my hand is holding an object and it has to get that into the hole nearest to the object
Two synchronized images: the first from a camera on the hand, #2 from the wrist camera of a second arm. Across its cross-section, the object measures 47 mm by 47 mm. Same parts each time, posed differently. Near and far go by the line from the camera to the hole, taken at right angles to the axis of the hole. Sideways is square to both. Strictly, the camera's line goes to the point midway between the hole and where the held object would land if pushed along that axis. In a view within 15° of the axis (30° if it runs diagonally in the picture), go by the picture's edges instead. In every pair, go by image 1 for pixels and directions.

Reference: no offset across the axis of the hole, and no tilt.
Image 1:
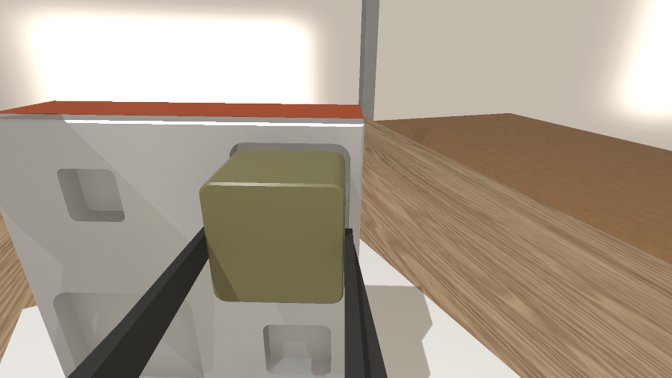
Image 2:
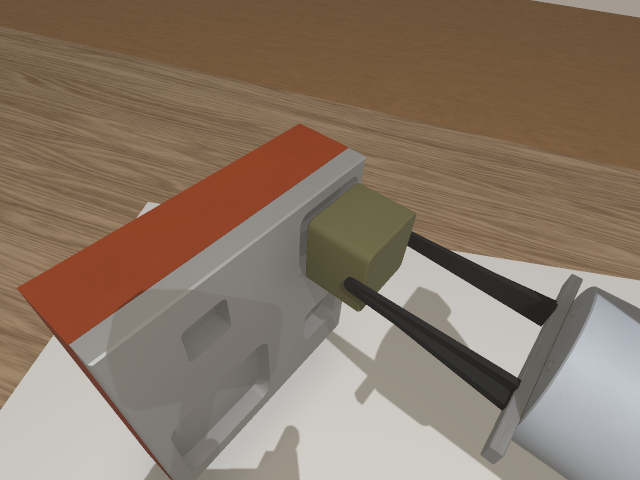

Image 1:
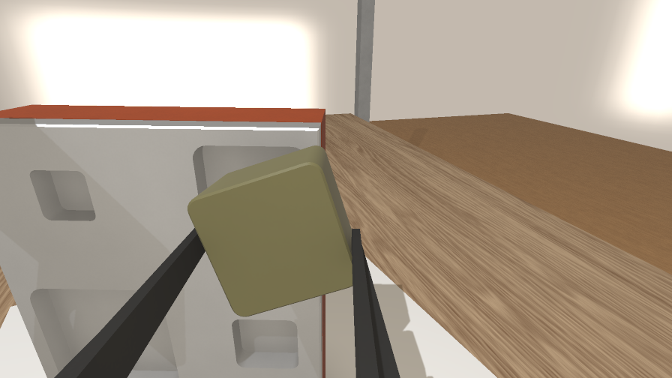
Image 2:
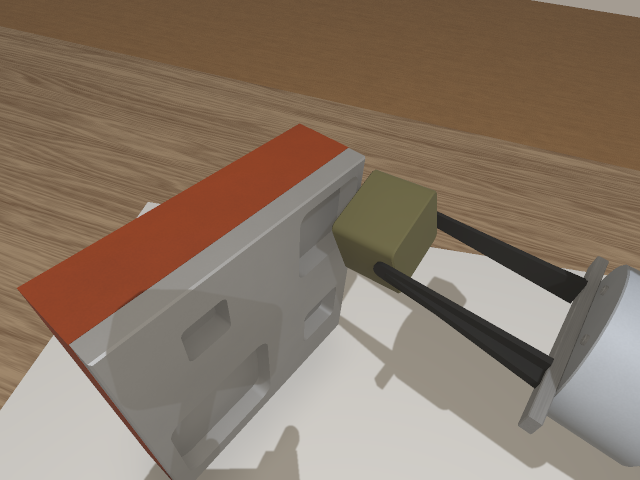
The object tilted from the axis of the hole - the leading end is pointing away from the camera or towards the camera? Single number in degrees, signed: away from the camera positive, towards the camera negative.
7
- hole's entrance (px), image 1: (253, 199)

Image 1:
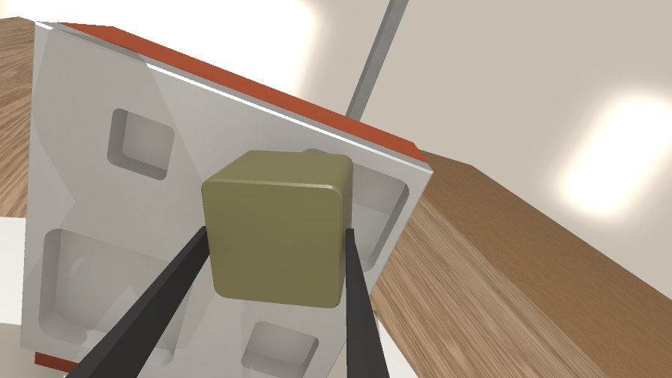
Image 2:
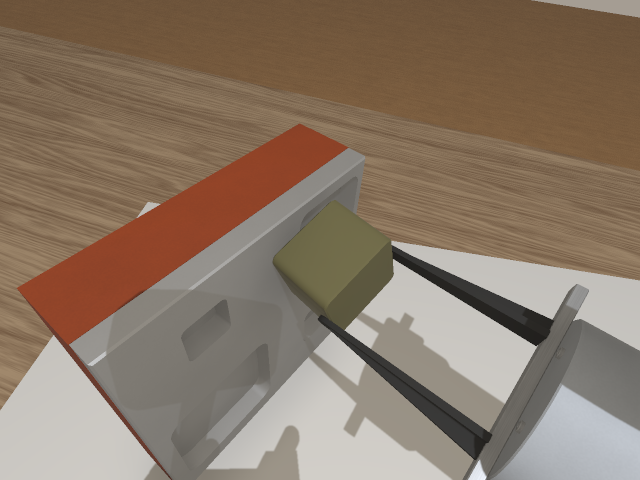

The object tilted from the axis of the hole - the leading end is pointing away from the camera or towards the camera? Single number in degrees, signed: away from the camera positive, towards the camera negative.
1

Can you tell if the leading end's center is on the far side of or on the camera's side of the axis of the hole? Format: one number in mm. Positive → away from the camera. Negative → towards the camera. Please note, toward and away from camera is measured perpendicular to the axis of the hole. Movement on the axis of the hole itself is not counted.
-4
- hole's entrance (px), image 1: (338, 215)

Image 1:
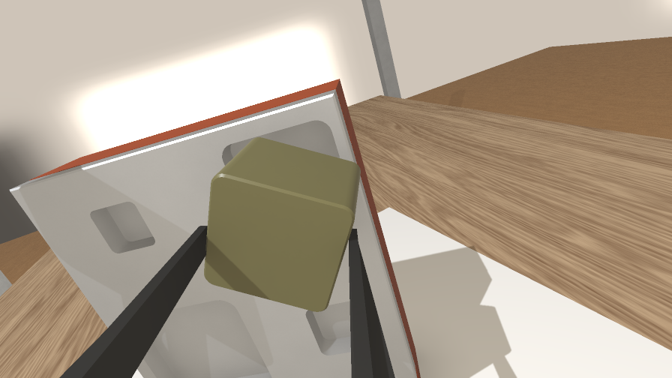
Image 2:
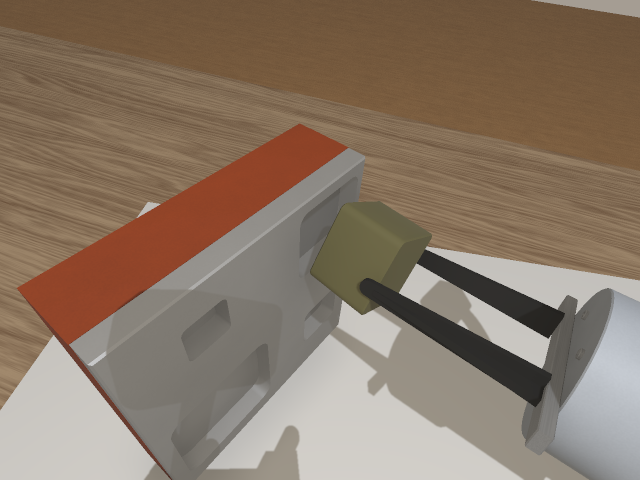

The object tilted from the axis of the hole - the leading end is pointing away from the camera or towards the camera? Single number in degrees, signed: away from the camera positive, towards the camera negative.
-4
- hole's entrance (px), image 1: (290, 185)

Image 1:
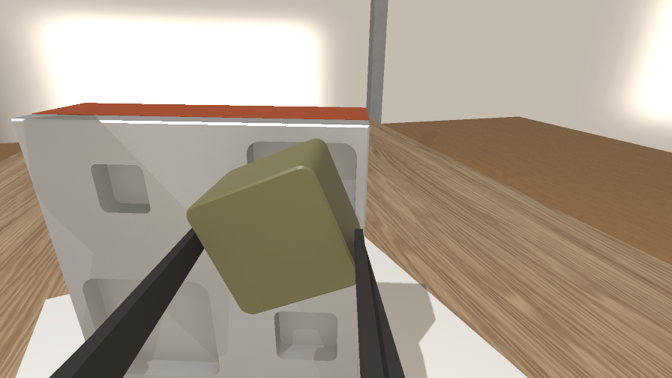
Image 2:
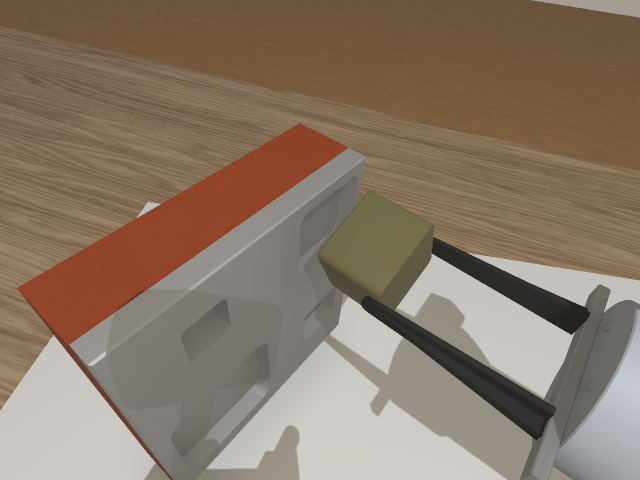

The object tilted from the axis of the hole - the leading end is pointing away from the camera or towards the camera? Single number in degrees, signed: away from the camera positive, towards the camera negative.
0

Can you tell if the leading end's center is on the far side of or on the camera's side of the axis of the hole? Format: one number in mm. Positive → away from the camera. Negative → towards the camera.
-2
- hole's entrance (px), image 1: (302, 194)

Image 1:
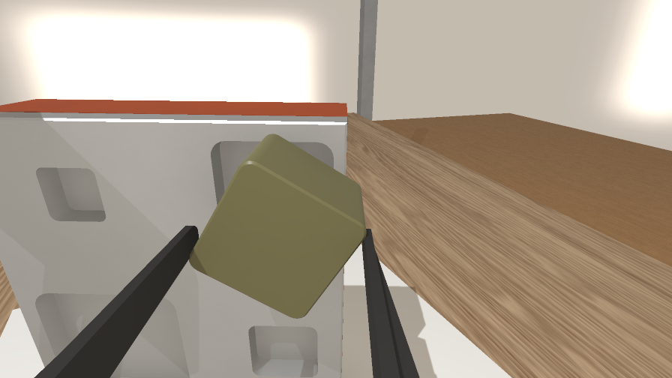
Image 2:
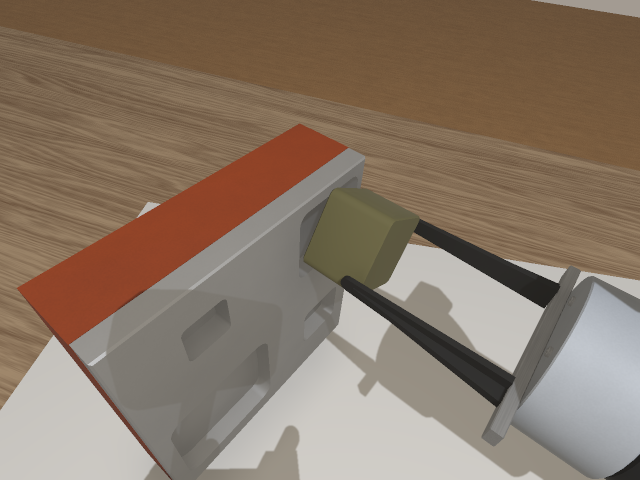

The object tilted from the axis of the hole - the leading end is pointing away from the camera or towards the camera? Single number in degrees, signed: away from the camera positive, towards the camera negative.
0
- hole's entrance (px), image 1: (274, 198)
